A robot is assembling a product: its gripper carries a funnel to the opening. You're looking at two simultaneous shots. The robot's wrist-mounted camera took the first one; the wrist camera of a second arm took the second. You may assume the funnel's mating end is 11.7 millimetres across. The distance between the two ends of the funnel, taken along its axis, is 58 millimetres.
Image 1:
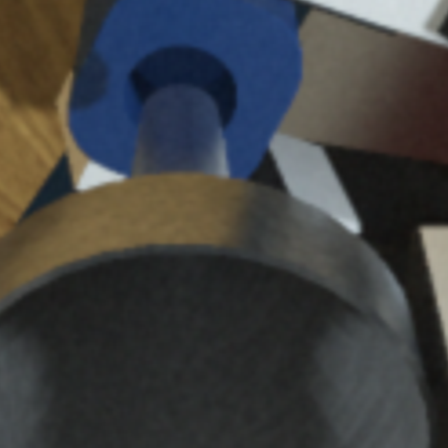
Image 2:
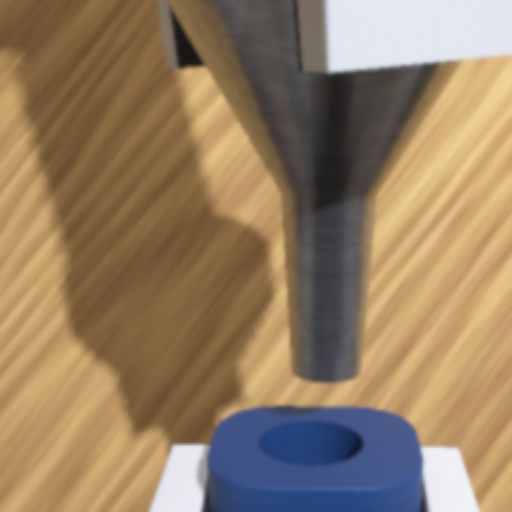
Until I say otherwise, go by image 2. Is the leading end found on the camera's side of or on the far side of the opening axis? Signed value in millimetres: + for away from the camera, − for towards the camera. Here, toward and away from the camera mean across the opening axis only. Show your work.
Image 2: leading end at (326, 370), opening at (311, 441)
Image 1: leading end at (180, 120), opening at (180, 97)
Let g be the gap along the axis, d the offset away from image 2's camera, and s the offset to the right in image 2
s ≈ 1.9 mm
In image 2 it looks 9.4 mm out along the axis: 0.9 g + 0.43 d = 9.4
In image 1 it looks 0.0 mm across the axis (right is positive): -0.91 d + 0.41 s = 0.0
Solving: g = 10.0 mm, d = 0.9 mm
=> +0.9
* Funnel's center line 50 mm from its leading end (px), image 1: (180, 396)
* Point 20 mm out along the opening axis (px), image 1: (180, 178)
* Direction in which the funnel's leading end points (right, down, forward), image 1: [-0.01, -0.50, 0.87]
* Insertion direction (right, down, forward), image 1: [0.00, -0.49, 0.87]
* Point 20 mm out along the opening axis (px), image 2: (312, 298)
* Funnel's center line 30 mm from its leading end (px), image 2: (330, 131)
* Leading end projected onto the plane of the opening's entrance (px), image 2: (325, 439)
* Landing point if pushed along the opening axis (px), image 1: (180, 82)
